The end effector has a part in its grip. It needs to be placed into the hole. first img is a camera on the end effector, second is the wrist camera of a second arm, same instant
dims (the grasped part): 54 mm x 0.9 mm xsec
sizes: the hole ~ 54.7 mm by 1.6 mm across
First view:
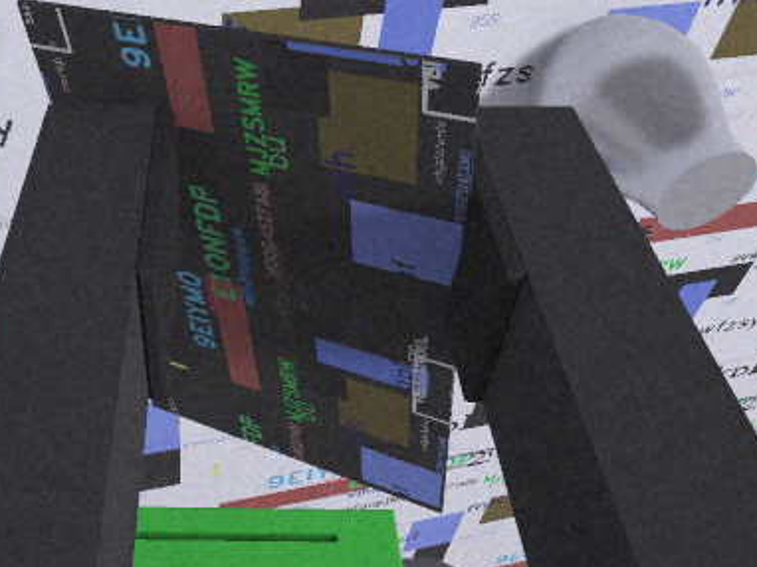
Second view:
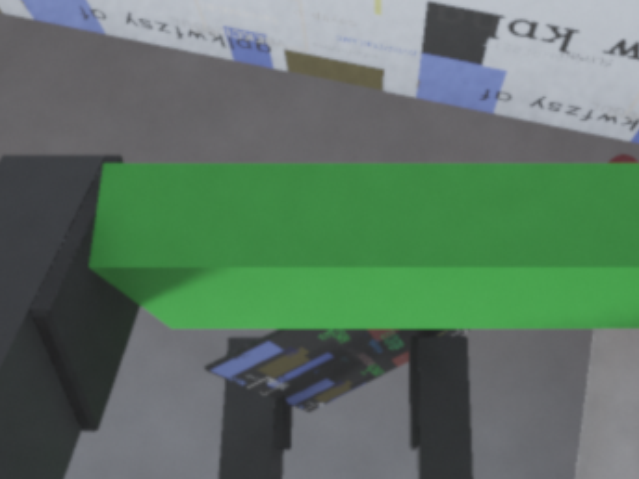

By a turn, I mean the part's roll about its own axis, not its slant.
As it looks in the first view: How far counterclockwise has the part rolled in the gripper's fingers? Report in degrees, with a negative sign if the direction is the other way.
-25
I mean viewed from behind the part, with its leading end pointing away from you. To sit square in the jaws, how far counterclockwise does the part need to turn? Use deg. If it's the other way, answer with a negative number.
25
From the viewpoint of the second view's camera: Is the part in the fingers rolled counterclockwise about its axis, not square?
yes
